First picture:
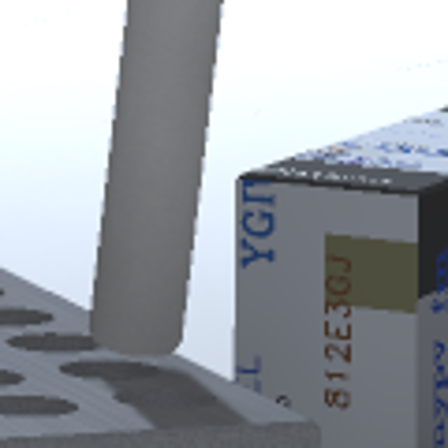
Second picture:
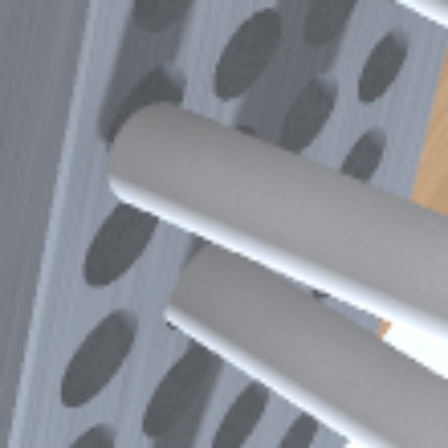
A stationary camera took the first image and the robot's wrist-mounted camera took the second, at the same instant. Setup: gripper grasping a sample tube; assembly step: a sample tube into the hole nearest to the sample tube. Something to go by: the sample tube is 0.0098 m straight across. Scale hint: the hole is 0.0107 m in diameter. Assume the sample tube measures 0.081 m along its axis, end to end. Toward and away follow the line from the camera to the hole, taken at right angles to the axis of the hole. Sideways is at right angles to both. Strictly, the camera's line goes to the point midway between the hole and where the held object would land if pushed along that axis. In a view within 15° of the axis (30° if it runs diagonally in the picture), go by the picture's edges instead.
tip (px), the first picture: (134, 342)
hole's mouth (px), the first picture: (109, 369)
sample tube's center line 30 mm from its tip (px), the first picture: (167, 66)
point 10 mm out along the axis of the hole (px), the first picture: (110, 274)
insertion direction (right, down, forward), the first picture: [0.00, 1.00, 0.06]
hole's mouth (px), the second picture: (148, 112)
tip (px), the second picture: (141, 148)
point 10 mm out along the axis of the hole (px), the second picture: (223, 157)
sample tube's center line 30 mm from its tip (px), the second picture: (382, 252)
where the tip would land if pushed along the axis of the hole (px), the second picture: (122, 137)
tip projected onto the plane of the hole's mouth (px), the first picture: (134, 366)

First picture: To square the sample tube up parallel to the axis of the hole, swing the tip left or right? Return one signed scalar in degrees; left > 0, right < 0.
-6

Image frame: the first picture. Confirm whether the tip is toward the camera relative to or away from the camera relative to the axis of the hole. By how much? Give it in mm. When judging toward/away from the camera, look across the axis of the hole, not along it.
away, 2.4 mm

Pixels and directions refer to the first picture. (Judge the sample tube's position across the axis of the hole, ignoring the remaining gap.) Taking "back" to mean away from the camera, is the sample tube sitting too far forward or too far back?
too far back

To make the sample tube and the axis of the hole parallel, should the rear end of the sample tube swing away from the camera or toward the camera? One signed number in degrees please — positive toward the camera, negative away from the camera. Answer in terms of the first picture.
-8

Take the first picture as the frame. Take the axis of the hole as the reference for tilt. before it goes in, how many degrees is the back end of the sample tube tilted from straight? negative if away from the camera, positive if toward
+8°

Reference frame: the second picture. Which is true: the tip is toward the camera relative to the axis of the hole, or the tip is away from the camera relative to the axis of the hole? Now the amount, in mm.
toward, 1.5 mm
